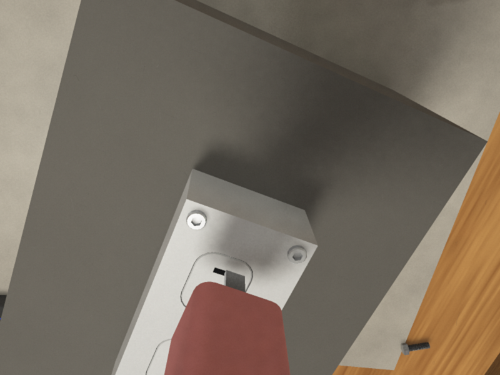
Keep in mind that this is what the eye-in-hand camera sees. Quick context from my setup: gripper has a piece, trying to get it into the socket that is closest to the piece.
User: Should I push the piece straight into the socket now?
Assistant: No. Shift the piece 3.6 mm to the left and 9.0 mm further from the camera. Then guide it straight in.

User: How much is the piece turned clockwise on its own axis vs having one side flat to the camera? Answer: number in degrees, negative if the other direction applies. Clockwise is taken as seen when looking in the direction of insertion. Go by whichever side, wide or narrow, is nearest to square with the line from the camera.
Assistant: 20
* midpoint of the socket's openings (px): (216, 286)
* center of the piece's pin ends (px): (227, 289)
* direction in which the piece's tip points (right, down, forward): [-0.02, -0.41, 0.91]

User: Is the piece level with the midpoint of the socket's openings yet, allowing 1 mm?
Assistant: no
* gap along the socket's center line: 13.4 mm
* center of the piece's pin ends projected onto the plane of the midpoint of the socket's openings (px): (227, 265)
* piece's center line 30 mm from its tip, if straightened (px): (227, 363)
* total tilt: 2°
